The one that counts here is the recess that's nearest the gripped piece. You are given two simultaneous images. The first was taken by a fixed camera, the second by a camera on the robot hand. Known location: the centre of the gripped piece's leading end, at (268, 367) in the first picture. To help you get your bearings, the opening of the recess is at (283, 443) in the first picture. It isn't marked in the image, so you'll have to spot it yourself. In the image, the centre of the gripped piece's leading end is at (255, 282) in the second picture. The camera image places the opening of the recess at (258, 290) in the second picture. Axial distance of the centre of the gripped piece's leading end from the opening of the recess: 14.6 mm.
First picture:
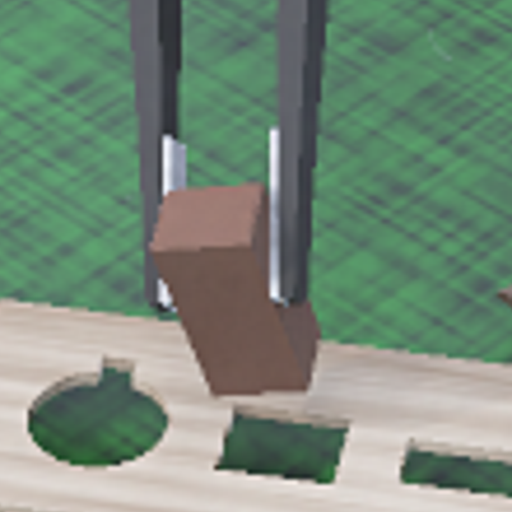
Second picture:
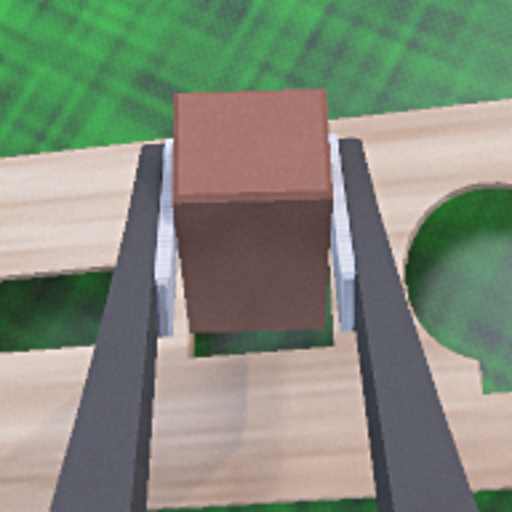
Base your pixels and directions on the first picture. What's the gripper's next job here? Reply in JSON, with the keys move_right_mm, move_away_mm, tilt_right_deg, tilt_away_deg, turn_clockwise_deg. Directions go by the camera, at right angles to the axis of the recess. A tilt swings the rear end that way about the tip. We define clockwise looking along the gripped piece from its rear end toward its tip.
{"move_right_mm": 2.4, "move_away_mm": -3.3, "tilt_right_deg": 15, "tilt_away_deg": 6, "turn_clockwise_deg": 1}
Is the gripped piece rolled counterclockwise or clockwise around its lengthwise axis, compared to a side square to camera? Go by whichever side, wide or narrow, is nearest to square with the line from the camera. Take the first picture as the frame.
Clockwise
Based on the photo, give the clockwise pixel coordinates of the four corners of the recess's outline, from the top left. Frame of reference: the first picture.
(235, 403), (352, 419), (333, 485), (213, 469)
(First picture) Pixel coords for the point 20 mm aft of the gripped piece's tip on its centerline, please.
(235, 287)
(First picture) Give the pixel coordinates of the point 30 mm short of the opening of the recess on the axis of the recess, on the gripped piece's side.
(282, 309)
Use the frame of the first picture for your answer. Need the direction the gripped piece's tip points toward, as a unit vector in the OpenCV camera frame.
[0.26, 0.62, 0.74]
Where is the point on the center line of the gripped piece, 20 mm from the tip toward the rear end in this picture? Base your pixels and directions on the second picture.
(253, 214)
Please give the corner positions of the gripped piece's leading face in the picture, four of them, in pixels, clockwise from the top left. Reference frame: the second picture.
(194, 241), (313, 237), (318, 325), (194, 329)
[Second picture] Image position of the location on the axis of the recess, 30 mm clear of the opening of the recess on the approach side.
(199, 231)
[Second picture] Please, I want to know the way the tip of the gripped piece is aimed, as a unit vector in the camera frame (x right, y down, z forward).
[0.02, 0.59, 0.81]
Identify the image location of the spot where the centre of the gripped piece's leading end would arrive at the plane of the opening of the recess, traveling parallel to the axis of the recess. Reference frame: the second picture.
(280, 308)
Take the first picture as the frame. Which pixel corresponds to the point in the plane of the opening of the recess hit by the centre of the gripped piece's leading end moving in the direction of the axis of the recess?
(269, 431)
